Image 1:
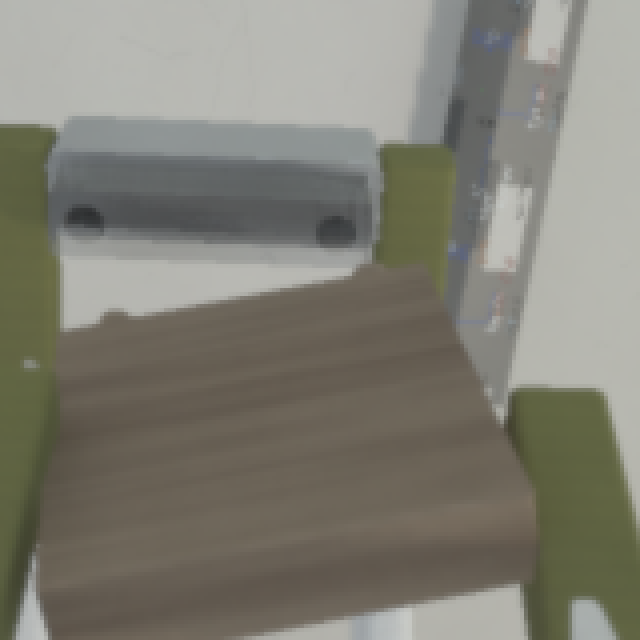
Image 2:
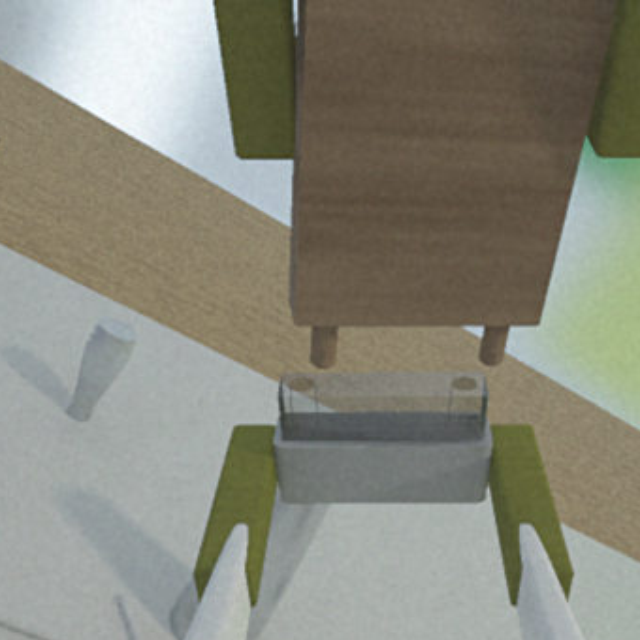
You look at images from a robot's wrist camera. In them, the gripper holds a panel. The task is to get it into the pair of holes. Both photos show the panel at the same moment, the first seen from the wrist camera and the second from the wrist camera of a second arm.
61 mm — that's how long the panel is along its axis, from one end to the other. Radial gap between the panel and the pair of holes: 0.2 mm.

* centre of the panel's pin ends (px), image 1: (242, 300)
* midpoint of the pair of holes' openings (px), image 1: (210, 229)
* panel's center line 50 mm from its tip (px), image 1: (281, 516)
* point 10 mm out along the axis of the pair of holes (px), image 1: (205, 262)
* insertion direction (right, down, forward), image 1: [-0.02, -0.46, 0.89]
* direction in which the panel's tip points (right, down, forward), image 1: [-0.12, -0.43, 0.90]
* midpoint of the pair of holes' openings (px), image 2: (383, 384)
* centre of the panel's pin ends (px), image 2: (408, 363)
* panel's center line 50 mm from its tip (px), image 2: (454, 28)
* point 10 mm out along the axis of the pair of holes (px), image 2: (383, 335)
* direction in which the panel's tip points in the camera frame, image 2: [-0.10, 0.81, 0.58]
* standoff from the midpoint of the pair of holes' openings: 7.6 mm
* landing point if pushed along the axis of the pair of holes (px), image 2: (407, 400)
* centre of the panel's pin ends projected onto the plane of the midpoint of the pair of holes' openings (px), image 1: (245, 275)

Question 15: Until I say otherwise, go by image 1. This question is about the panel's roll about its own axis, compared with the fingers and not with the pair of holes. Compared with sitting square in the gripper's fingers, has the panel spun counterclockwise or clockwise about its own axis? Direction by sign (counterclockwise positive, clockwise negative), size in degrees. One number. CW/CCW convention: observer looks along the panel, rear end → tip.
11.7

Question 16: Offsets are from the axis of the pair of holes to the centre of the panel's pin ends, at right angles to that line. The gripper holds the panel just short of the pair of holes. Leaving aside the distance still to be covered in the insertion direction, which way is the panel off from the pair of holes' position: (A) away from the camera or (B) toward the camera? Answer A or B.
A

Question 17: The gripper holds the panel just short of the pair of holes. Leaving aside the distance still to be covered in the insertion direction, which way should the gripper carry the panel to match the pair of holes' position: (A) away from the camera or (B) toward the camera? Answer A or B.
B

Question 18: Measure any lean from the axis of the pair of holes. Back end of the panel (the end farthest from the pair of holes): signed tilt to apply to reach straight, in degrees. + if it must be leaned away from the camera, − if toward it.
2.4°

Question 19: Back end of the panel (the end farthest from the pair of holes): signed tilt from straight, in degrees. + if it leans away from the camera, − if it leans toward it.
-2.4°

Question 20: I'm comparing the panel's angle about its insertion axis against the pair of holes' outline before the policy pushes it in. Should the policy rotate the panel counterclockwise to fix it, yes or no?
No.

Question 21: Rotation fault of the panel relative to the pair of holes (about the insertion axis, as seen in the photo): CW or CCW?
CCW

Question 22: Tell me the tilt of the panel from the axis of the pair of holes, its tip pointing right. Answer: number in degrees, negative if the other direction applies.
-5.6
